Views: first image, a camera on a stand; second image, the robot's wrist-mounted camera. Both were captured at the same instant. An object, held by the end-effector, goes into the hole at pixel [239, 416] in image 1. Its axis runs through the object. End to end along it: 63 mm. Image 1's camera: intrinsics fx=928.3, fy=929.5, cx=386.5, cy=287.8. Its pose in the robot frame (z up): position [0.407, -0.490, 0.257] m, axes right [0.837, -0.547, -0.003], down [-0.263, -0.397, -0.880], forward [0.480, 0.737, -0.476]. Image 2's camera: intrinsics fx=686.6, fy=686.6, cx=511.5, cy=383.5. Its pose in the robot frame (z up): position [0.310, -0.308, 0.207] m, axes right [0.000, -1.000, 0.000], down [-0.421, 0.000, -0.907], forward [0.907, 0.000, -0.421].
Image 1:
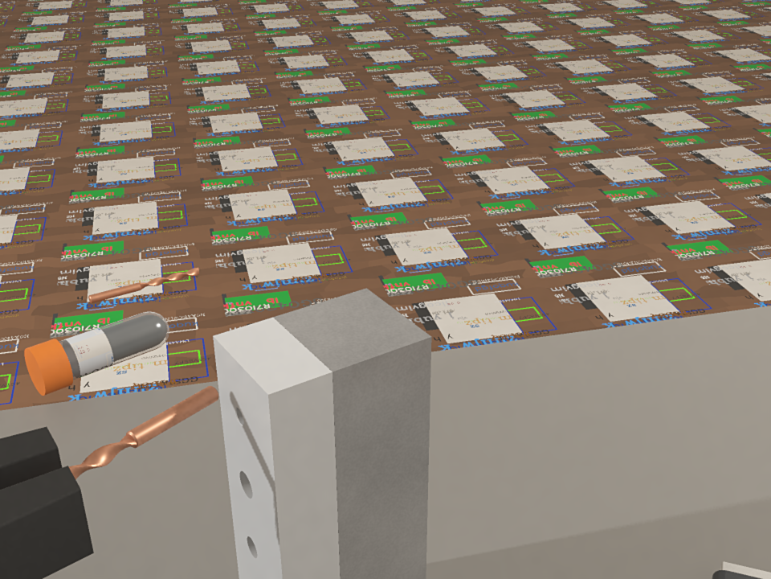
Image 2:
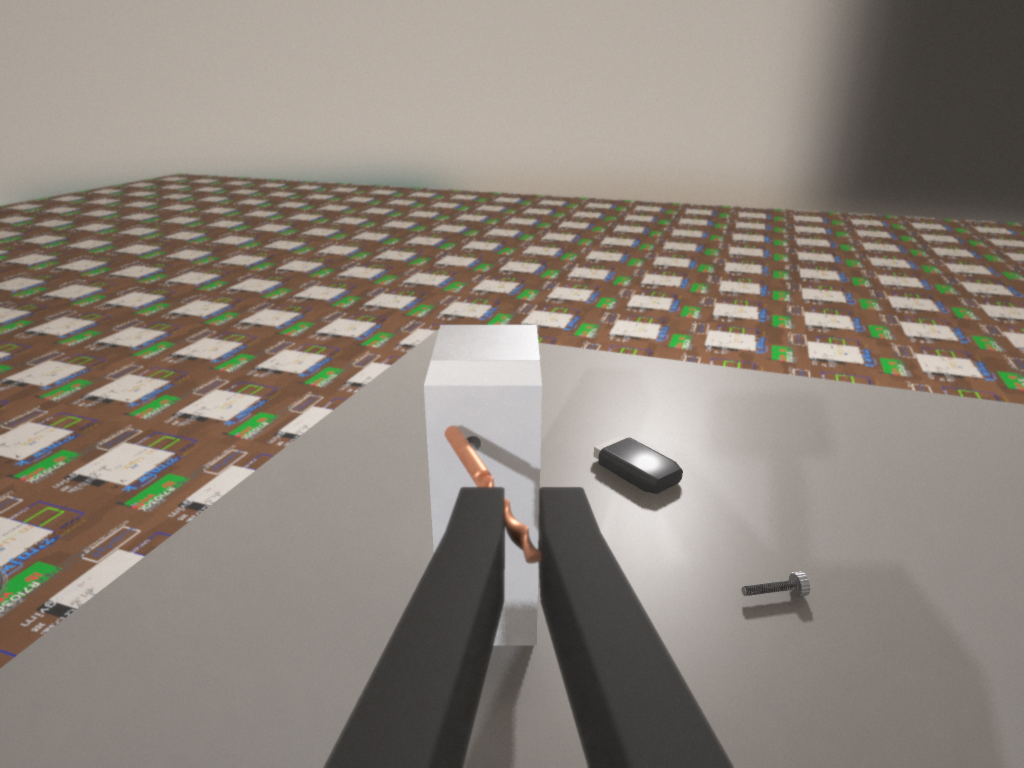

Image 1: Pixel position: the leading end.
(213, 392)
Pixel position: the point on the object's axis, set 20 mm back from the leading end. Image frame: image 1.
(156, 425)
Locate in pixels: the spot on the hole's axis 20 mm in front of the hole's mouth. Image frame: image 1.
(169, 441)
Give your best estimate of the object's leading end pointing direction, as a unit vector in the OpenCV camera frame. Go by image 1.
[0.59, -0.34, 0.73]
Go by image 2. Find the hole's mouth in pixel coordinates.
(472, 443)
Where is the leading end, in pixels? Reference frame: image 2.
(451, 432)
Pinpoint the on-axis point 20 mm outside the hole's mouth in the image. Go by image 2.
(469, 481)
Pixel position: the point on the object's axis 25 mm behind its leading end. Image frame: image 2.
(478, 472)
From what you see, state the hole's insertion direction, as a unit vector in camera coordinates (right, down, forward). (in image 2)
[0.00, -0.42, 0.91]
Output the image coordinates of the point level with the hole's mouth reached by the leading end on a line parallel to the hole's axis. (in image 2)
(453, 424)
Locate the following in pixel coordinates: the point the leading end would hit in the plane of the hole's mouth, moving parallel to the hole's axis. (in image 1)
(228, 387)
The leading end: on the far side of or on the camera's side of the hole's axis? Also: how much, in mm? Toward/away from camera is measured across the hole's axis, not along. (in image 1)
1 mm to the far side
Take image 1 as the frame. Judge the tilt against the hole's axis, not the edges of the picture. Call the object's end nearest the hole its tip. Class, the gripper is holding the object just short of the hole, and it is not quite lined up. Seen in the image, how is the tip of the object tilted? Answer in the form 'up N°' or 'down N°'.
up 9°
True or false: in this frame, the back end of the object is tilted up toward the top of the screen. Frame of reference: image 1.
False
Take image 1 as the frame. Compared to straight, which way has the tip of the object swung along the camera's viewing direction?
Away from the camera
